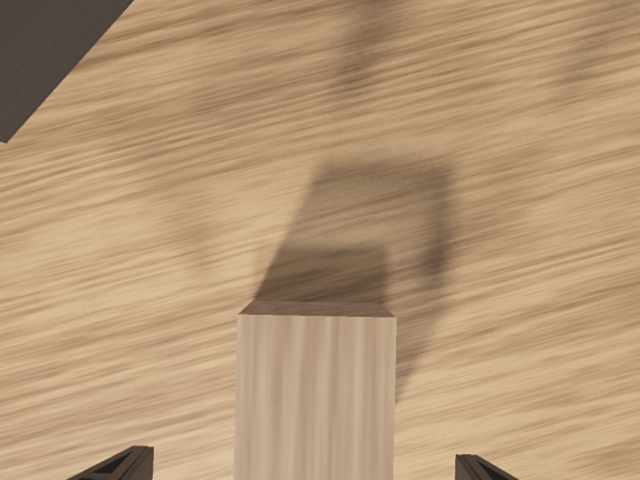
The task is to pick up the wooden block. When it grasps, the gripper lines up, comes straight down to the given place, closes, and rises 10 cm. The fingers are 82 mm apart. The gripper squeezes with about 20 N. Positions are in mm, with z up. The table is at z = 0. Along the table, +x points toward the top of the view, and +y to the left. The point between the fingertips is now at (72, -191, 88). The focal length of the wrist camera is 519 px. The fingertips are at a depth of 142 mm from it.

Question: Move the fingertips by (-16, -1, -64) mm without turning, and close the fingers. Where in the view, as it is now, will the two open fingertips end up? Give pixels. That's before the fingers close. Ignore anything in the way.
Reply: (204, 436) and (411, 441)

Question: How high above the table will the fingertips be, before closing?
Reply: 25 mm

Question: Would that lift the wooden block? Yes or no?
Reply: Yes

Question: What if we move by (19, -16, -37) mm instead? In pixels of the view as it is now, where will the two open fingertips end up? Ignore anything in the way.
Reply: (233, 363) and (471, 369)

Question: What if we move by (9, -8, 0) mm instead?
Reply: (183, 428) and (482, 436)
